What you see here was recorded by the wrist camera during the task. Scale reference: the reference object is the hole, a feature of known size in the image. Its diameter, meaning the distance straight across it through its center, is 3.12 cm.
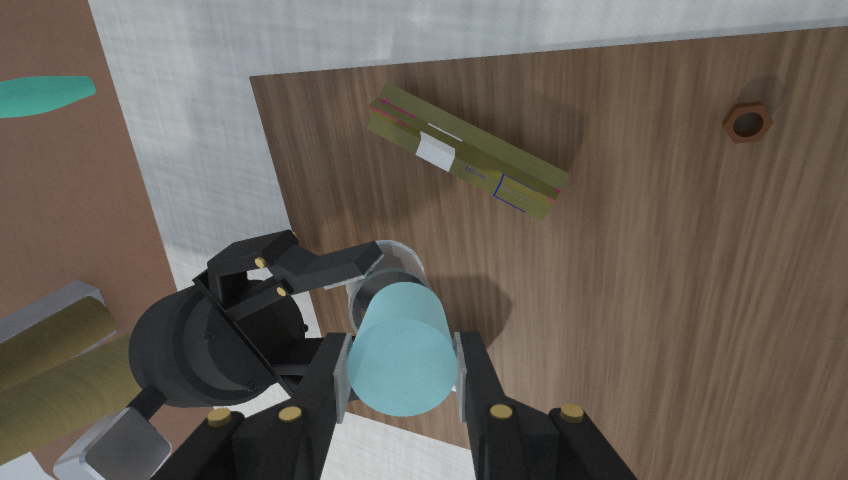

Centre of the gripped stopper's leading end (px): (405, 318)
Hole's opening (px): (393, 309)
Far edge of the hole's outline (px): (403, 344)
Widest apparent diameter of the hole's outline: 81 px
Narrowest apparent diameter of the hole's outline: 74 px
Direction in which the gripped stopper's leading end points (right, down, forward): [0.00, -0.28, 0.96]
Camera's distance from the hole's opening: 17.5 cm
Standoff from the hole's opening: 9.9 mm
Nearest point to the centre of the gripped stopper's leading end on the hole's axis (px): (395, 320)
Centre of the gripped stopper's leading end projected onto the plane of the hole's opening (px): (402, 308)
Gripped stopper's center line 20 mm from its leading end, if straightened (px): (413, 344)
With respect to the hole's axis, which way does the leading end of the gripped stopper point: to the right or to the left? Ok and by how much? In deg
Right, 9 degrees
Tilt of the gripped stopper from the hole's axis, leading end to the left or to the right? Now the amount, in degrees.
Right, 9 degrees
